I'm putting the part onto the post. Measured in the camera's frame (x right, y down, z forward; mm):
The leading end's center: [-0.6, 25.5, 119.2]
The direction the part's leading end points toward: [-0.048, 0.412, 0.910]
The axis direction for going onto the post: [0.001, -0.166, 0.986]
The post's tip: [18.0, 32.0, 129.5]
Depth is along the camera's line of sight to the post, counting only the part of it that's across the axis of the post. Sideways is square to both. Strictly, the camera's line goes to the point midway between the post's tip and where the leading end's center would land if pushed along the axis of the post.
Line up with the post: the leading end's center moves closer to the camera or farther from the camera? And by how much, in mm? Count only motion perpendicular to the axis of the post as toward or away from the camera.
11 mm farther

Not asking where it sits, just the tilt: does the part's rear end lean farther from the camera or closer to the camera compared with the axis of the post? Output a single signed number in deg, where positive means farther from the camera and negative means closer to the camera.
-33.1

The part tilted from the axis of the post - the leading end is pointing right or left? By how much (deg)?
8.3 degrees left

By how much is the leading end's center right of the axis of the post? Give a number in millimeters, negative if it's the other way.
-17
